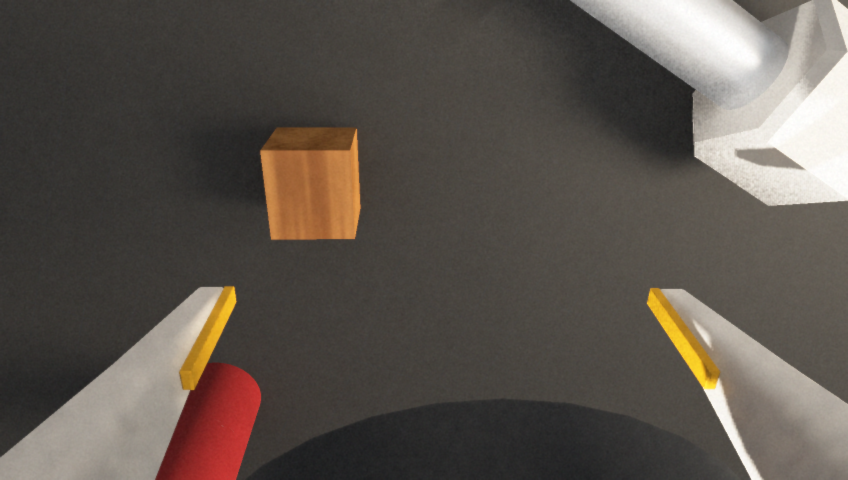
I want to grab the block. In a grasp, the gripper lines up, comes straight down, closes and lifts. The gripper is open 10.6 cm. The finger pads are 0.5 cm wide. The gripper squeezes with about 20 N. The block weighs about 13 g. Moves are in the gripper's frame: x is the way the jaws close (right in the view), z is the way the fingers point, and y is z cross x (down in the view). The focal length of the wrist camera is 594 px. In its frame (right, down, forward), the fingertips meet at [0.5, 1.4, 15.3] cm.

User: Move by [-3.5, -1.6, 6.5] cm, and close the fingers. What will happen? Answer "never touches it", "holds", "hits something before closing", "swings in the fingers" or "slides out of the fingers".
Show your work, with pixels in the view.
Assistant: Open fingertips: [175, 151] and [487, 155]
Their height above the table: 0.8 cm
Way in: clear.
The fingers overlap it by 1.8 cm from their tips.
Width at the pads: 2.7 cm
Once gripped, the pads press on it head-on.
Weight: about 13 g
Center of mass: [314, 181], 0.9 cm horizontally from the middle of where it's gripped
The pads can hold that.
Answer: holds

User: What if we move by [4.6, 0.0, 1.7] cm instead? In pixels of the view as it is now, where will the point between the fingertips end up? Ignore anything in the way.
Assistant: [603, 264]

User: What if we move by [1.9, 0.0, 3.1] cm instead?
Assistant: [501, 241]

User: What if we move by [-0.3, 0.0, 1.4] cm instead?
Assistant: [430, 267]

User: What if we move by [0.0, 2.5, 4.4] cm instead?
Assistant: [434, 289]

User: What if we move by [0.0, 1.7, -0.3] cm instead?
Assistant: [442, 355]

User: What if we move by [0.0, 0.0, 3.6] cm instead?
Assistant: [437, 232]

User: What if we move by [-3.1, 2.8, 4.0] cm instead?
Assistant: [342, 303]
